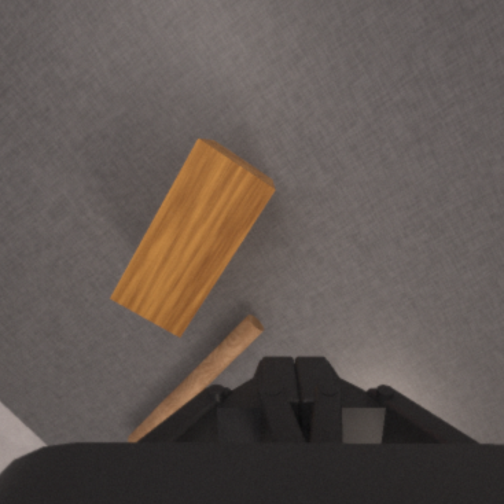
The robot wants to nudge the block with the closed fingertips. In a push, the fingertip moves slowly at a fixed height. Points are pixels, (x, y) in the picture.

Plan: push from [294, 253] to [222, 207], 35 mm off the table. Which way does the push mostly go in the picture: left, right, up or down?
left

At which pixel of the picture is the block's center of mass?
[197, 234]

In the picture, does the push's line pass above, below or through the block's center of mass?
Above it

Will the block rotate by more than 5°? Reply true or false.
true
